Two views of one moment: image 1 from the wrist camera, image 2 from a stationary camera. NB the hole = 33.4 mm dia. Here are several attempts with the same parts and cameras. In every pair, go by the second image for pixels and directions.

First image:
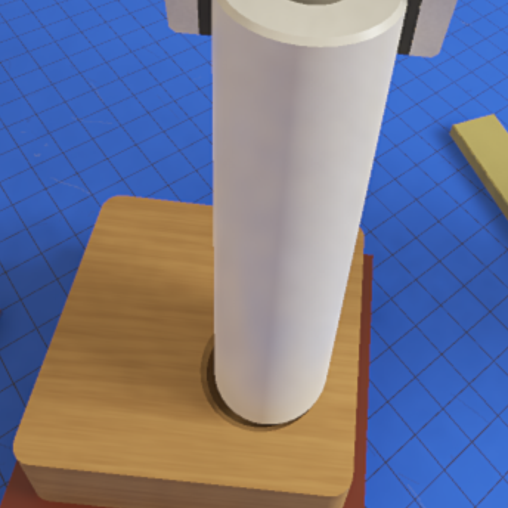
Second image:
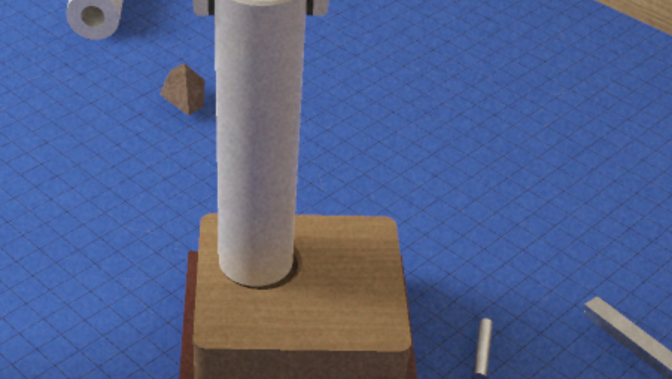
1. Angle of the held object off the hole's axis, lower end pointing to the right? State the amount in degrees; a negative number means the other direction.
0
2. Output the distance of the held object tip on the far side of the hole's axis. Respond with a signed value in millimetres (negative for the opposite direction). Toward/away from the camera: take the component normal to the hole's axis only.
0

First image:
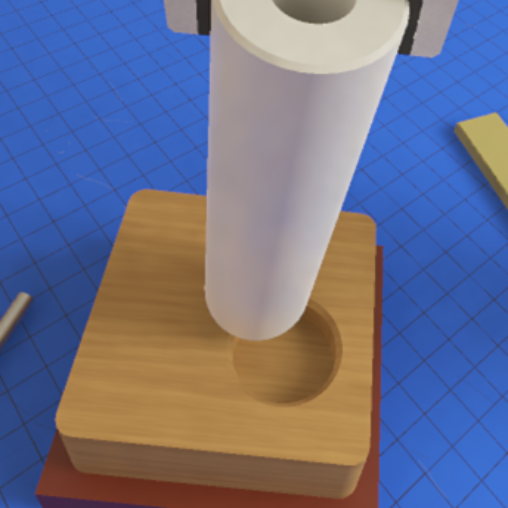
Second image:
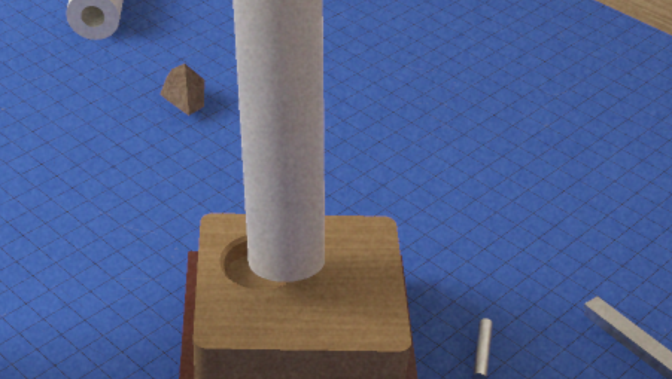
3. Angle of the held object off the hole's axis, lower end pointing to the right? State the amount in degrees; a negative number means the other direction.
4
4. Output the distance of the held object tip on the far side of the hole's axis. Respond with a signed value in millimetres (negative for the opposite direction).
-12

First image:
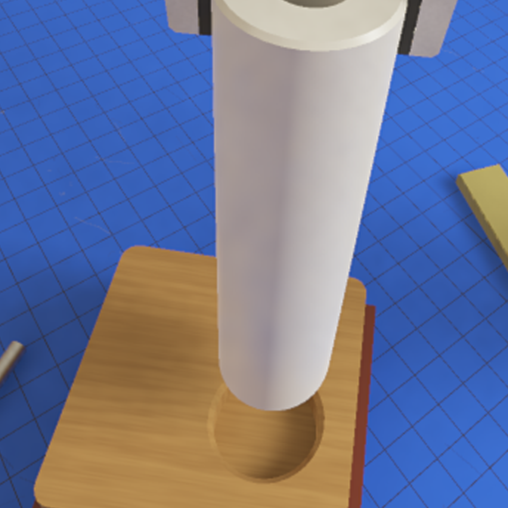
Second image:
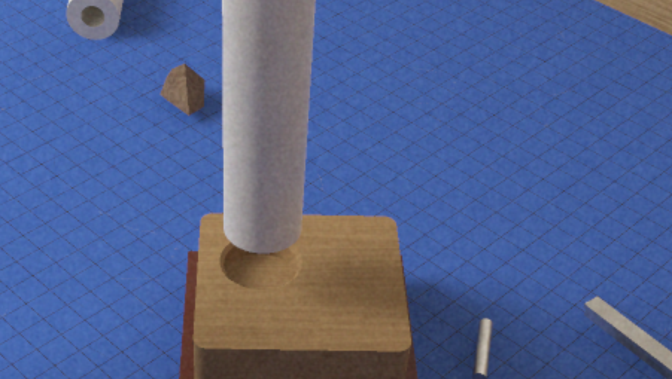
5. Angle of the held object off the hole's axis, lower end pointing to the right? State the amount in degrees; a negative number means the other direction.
0
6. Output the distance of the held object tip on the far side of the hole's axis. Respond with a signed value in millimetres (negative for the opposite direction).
-9

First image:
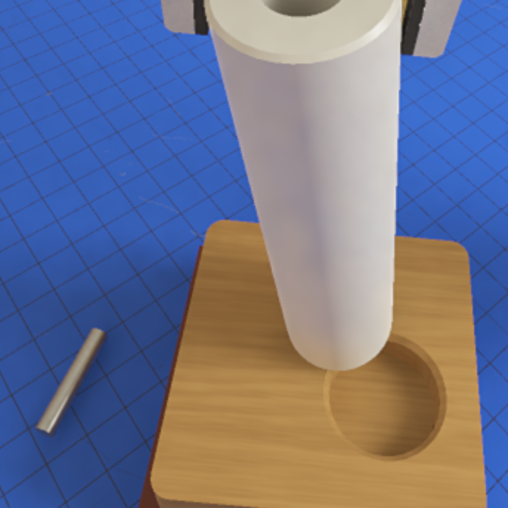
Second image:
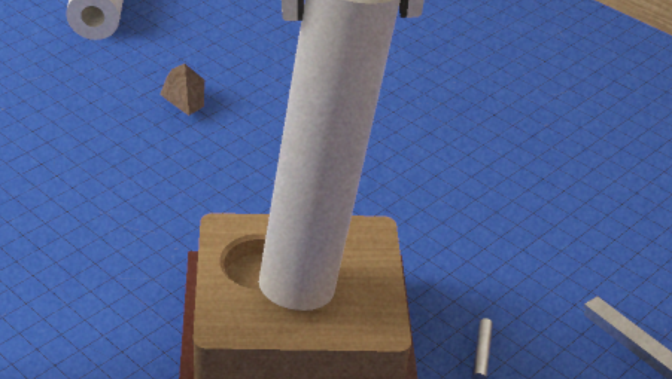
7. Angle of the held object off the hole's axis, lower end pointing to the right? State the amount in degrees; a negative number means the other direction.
-6
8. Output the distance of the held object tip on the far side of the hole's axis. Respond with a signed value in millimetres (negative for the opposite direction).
-20

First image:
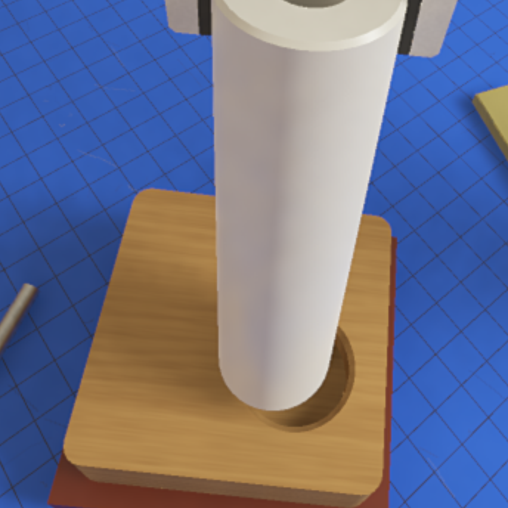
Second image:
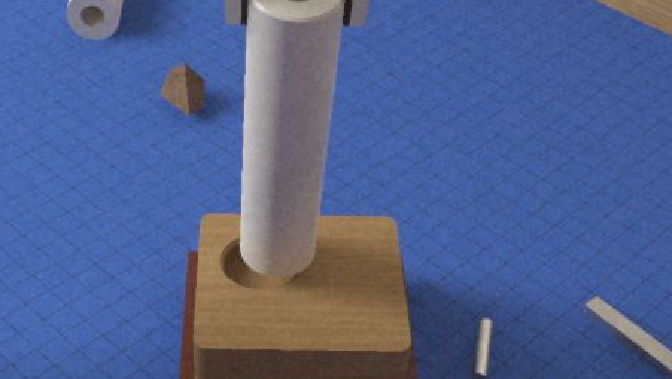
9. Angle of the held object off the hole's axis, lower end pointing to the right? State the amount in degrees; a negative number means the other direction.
-1
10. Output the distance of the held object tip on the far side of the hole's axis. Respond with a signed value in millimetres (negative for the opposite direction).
-1

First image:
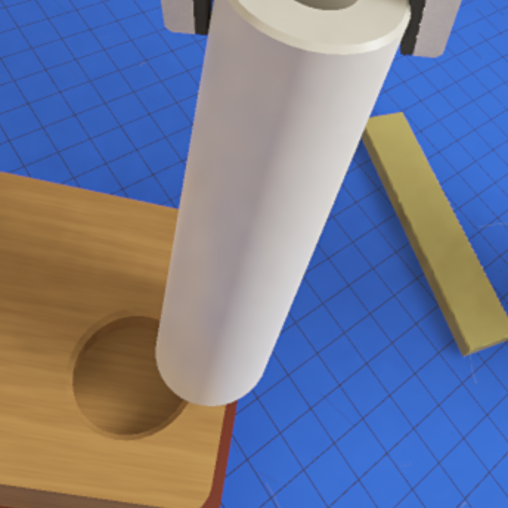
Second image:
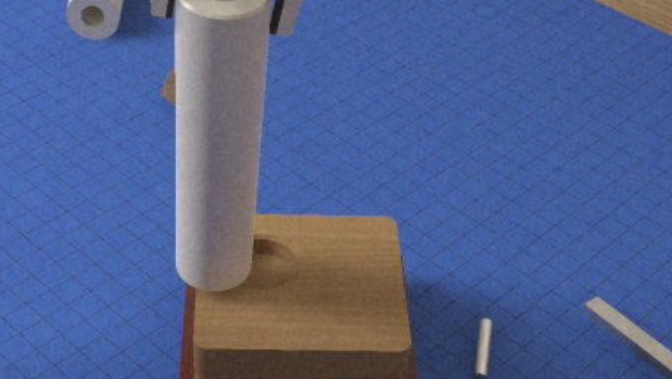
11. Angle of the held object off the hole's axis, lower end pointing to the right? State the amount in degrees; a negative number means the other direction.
-2
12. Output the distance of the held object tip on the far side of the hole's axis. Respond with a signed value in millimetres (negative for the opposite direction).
-8
